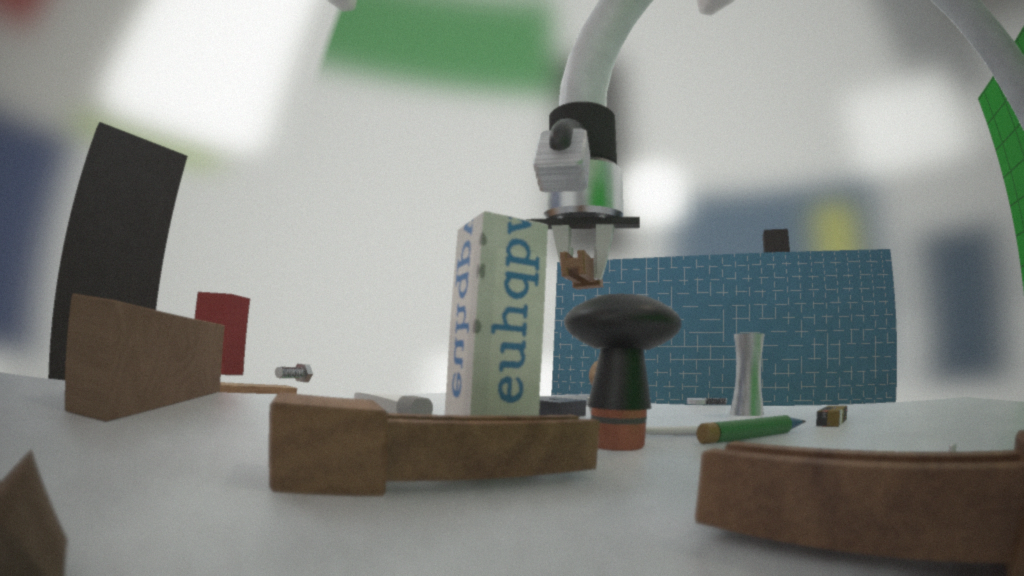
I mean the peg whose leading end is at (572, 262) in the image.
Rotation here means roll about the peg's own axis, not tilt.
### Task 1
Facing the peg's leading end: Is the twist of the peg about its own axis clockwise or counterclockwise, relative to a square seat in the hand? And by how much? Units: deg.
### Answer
Counterclockwise, 5°
